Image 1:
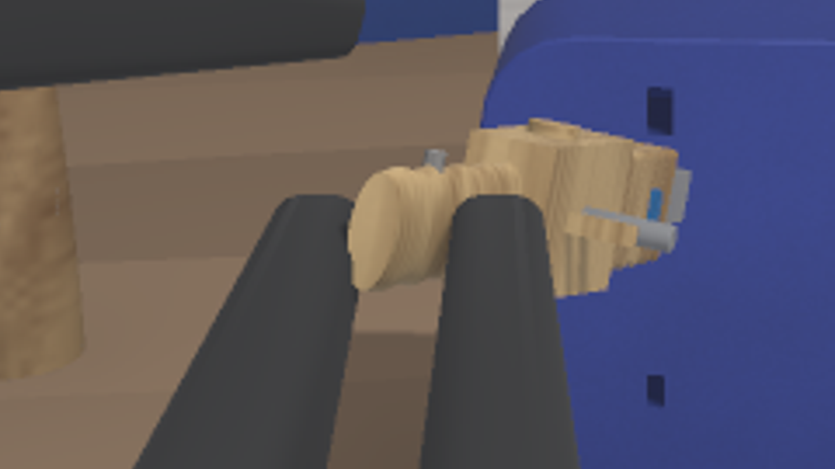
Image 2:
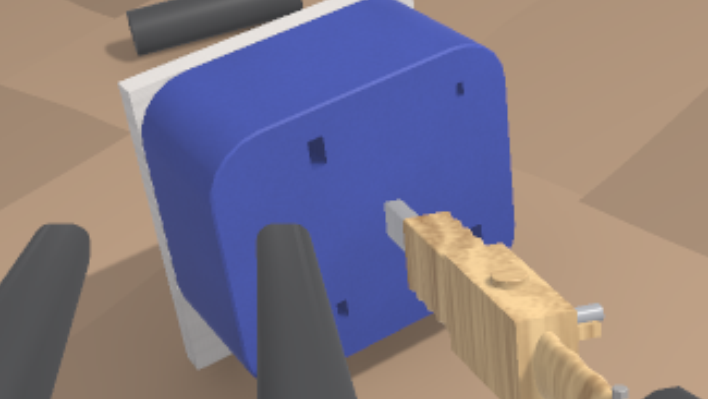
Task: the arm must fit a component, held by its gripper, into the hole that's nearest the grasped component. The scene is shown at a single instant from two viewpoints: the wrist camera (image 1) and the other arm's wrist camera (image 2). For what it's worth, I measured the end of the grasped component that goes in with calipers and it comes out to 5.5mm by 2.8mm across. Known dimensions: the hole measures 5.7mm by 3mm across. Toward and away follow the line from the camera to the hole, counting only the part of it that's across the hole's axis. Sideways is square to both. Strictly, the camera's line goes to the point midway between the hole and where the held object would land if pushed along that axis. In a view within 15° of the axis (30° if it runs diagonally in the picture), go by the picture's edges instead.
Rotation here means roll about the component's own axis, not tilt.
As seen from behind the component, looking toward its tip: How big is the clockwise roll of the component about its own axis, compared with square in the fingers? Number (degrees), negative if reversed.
+11
